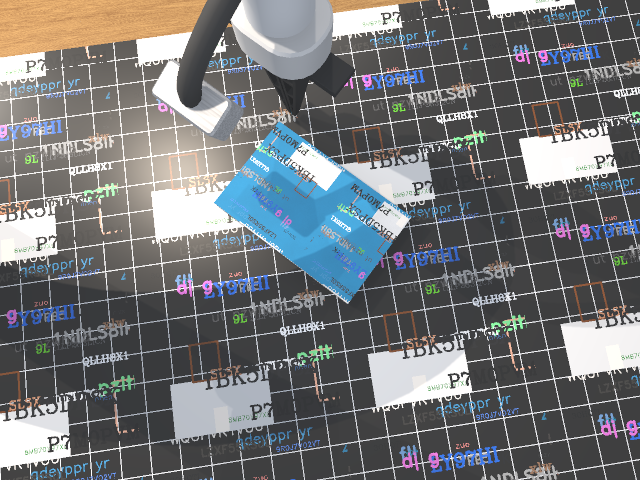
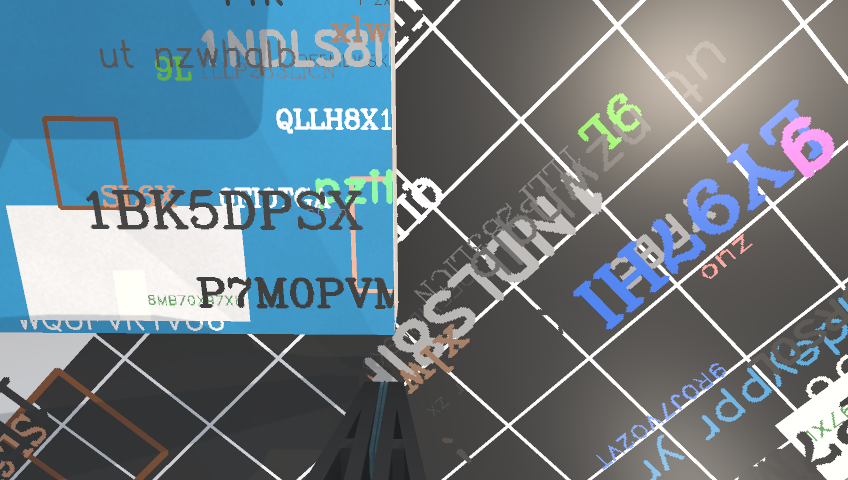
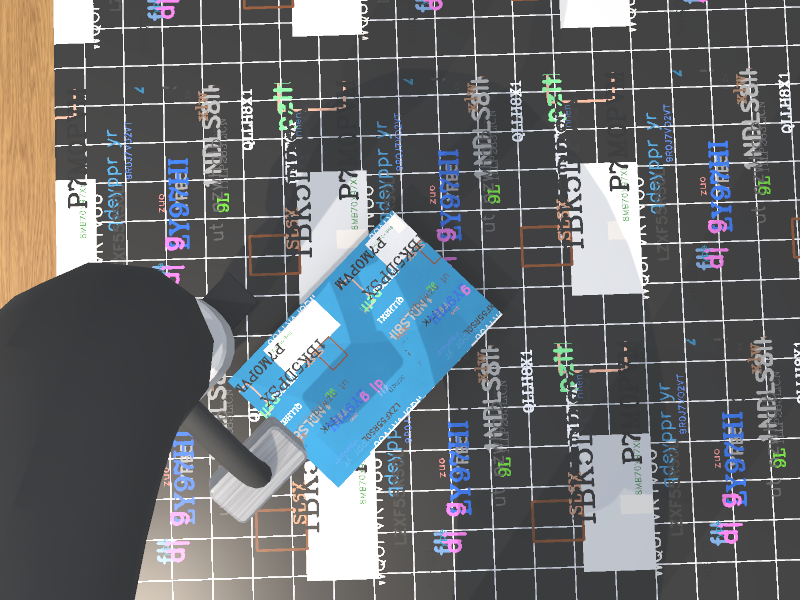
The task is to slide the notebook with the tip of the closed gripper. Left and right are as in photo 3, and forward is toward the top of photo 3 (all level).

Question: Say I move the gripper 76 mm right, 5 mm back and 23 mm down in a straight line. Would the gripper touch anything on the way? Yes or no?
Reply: Yes
